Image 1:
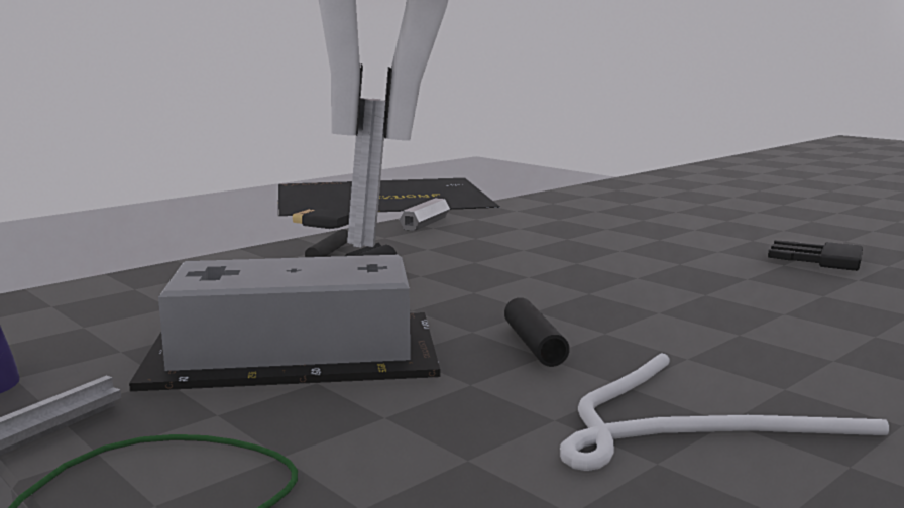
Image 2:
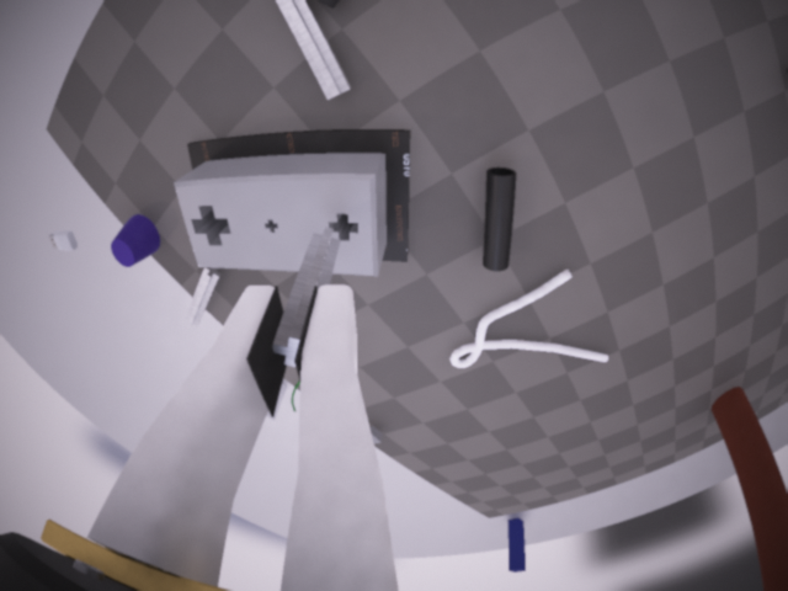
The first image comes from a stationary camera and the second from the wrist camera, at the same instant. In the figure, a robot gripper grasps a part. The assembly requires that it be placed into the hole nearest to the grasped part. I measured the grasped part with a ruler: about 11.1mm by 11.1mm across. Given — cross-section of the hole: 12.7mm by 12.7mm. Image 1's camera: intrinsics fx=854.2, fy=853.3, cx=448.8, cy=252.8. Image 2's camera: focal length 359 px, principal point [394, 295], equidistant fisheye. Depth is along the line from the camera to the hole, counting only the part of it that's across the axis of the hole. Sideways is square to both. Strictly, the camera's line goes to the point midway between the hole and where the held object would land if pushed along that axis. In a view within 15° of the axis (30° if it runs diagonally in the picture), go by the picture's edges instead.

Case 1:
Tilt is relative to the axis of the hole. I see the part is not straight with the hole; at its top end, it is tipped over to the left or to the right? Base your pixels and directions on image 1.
It is tipped to the right.
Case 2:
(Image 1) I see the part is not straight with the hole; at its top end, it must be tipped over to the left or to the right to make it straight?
It must be tipped to the left.
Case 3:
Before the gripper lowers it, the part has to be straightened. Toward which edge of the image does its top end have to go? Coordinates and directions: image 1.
Left
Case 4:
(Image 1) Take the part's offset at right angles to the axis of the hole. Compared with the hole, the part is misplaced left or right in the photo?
Left
